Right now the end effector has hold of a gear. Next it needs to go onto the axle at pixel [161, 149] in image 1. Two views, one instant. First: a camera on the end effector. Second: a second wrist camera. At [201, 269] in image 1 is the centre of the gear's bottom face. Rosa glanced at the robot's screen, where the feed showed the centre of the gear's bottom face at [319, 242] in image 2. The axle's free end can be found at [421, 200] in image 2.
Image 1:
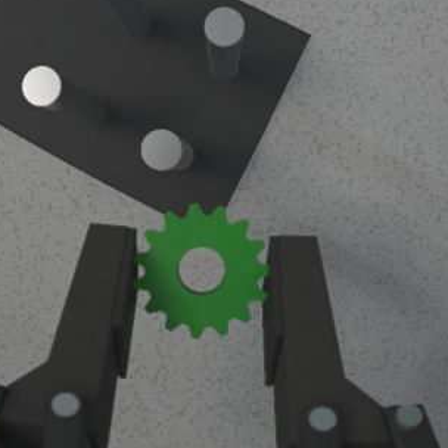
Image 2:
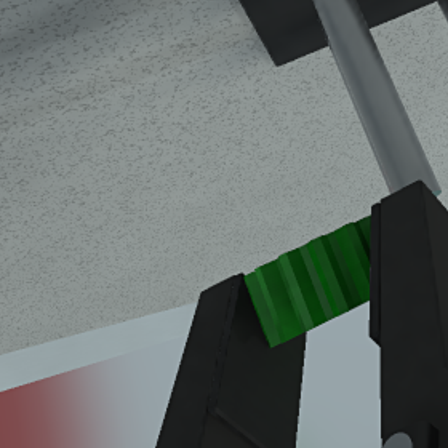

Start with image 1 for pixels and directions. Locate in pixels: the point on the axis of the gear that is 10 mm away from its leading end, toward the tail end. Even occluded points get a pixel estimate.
[201, 271]

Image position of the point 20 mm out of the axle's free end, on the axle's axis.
[152, 147]

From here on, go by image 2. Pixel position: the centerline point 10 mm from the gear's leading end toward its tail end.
[341, 295]

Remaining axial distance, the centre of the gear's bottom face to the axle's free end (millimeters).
3.3 mm

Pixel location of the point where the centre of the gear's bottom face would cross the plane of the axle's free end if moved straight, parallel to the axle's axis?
[313, 225]

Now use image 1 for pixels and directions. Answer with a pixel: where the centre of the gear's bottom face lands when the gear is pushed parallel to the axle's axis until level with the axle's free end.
[202, 267]

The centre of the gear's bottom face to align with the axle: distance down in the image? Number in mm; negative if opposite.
-28.4

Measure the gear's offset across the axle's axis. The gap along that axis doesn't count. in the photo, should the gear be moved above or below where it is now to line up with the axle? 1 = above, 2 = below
1

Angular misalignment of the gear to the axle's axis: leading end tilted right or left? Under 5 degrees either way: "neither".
neither

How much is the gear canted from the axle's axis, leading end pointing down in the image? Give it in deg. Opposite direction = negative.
7

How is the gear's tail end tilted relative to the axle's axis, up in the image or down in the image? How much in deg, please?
Up, 7 degrees

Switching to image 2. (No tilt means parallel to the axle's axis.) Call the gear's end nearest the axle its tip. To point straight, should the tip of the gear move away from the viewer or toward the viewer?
away

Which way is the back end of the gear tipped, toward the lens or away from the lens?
Away from the lens
